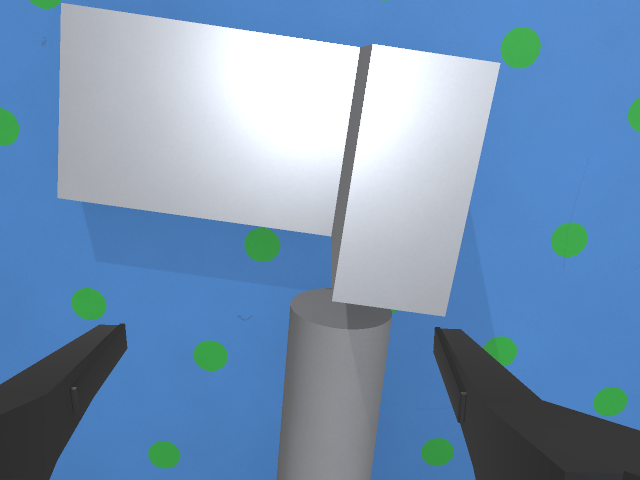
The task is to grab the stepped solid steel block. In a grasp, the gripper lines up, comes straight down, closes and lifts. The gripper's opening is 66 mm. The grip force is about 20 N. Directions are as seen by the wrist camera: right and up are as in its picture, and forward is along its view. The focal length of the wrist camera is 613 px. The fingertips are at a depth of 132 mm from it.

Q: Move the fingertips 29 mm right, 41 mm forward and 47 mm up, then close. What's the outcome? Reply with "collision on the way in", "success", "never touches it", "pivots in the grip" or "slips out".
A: success

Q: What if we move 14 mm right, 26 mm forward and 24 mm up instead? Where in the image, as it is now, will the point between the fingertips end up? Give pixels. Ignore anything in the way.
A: (341, 230)

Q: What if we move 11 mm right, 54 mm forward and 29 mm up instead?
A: (326, 211)

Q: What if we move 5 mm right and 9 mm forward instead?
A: (302, 331)

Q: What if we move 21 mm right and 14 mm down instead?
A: (375, 404)

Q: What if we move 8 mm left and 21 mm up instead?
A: (242, 238)

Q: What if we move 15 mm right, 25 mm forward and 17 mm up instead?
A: (344, 256)
